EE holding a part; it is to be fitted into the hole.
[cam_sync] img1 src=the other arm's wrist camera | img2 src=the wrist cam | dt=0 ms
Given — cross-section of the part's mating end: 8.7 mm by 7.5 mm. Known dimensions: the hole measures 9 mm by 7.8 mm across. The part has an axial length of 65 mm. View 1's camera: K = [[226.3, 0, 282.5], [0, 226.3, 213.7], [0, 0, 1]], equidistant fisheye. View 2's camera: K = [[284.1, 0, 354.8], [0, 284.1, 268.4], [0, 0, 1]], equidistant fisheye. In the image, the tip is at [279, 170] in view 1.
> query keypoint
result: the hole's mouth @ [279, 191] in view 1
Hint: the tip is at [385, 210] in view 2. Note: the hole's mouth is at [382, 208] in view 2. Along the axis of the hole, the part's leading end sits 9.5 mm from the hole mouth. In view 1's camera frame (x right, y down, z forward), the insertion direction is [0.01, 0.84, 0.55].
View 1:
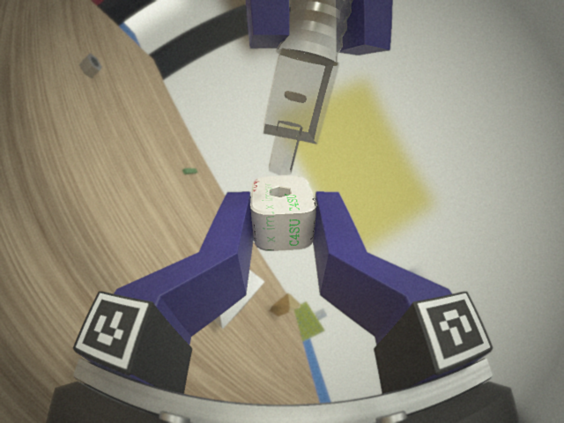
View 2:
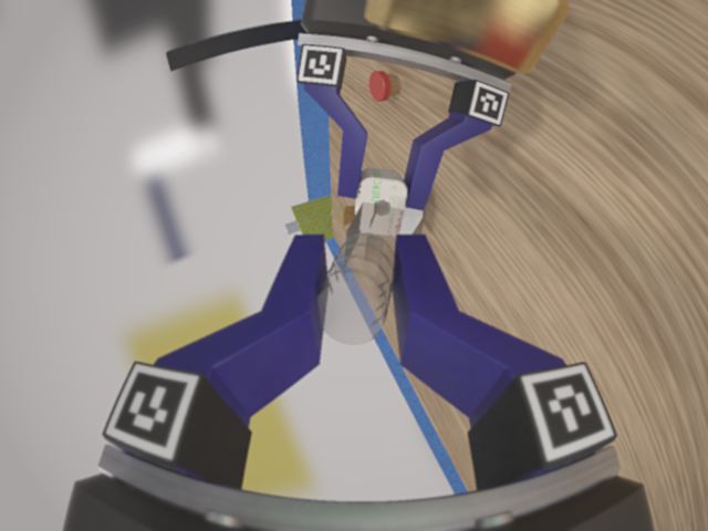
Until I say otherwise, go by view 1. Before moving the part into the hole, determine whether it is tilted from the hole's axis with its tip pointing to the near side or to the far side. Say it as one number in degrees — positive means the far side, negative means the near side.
0
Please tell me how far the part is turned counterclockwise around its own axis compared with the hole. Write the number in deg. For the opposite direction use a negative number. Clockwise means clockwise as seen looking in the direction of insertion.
-1
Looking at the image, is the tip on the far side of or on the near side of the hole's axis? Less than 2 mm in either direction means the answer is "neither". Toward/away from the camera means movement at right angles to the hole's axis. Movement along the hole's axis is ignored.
Near side
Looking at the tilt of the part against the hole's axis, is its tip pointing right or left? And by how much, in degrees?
Left, 13°
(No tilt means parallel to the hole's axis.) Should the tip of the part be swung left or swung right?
It should be swung right.
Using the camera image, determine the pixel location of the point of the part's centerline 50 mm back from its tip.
[315, 23]
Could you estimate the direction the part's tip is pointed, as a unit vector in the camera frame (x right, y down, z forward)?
[-0.21, 0.82, 0.53]
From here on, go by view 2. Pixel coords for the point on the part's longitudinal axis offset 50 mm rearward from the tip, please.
[361, 280]
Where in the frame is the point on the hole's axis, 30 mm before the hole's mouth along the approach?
[388, 241]
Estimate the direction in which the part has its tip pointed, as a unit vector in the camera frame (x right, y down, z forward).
[0.23, -0.57, 0.79]
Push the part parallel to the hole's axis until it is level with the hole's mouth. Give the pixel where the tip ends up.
[383, 202]
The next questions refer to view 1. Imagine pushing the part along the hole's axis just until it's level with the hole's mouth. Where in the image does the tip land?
[279, 195]
